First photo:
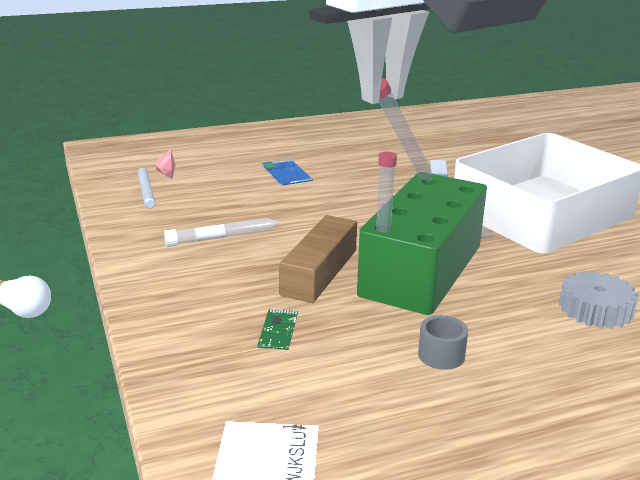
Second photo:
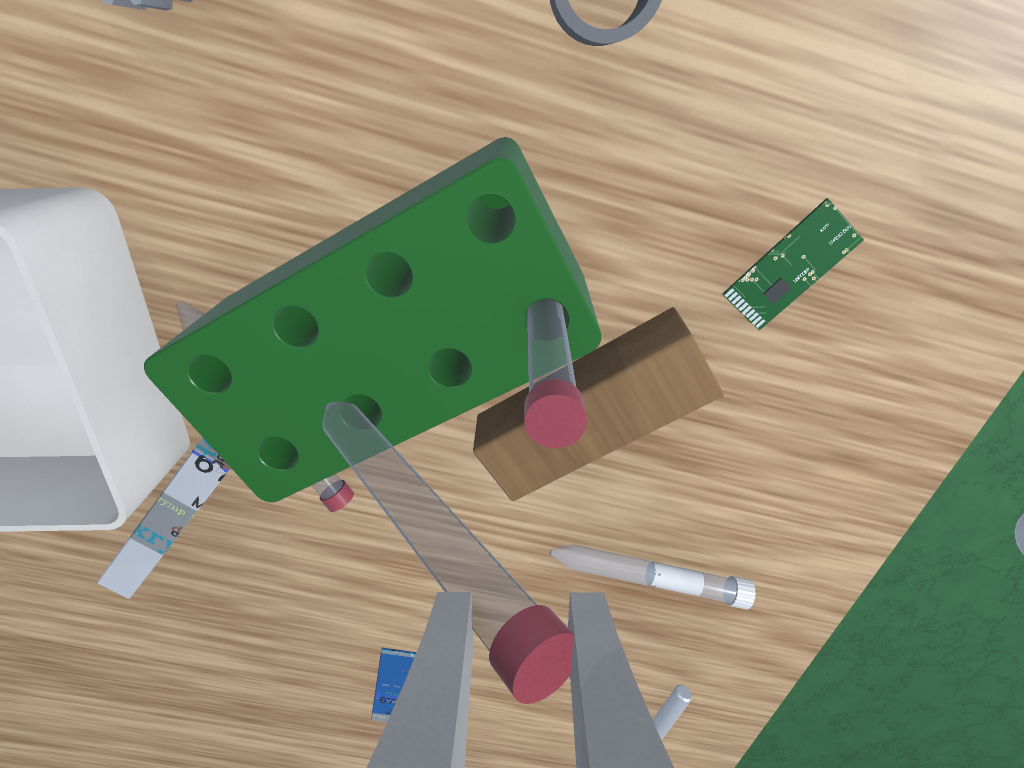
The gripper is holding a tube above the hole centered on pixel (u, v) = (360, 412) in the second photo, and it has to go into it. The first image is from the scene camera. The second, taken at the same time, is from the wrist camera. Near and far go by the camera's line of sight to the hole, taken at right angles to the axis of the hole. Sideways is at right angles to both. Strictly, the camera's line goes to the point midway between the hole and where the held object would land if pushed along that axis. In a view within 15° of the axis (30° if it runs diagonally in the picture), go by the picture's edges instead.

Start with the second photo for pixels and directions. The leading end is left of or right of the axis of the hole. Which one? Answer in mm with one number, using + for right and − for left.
-8.1
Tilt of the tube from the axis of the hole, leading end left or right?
left
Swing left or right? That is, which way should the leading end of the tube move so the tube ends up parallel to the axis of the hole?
right
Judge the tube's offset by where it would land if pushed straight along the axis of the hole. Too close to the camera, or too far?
Too close.
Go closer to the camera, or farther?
Farther.
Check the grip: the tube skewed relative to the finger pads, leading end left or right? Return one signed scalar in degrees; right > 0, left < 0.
-34
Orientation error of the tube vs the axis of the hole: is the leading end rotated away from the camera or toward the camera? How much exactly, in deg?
away, 20 deg
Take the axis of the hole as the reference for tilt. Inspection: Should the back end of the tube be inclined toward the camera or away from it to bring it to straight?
The back end should be inclined 20° away from the camera.
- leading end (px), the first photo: (429, 180)
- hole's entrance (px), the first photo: (415, 195)
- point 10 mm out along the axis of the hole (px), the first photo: (415, 184)
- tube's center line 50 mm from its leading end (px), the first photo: (405, 136)
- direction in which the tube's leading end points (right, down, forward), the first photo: [0.43, 0.59, 0.69]
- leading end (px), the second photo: (330, 407)
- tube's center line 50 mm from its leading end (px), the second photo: (406, 498)
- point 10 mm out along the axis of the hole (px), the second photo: (352, 429)
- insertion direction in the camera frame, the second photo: [0.00, -0.46, 0.89]
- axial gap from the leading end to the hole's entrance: 16.1 mm
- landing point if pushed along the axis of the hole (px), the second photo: (345, 380)
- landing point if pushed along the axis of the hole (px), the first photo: (427, 200)
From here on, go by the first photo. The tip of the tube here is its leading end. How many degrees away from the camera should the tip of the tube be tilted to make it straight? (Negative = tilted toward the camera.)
-26°
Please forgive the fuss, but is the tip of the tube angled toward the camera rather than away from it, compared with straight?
No
